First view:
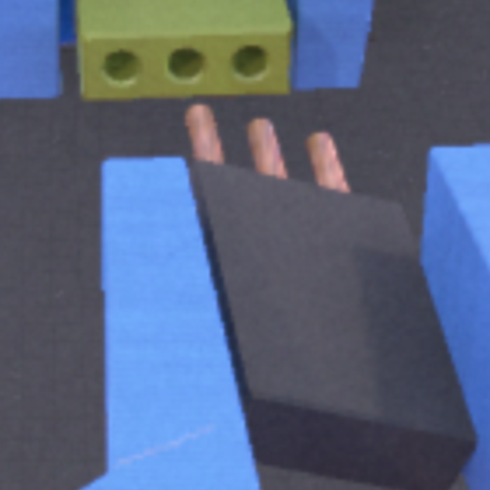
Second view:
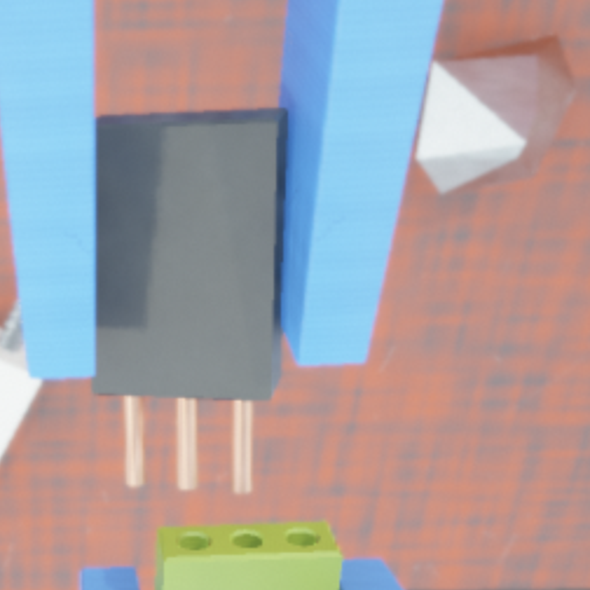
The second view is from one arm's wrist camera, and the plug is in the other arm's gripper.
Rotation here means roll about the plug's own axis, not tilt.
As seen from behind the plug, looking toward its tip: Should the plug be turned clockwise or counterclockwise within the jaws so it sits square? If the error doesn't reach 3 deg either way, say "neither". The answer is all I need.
counterclockwise

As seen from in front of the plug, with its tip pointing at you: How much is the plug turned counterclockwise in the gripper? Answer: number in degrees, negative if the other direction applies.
20

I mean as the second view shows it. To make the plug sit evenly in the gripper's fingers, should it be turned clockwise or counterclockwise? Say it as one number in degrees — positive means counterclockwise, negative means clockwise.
20

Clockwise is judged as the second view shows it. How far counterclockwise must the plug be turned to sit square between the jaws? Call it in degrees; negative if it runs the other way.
20
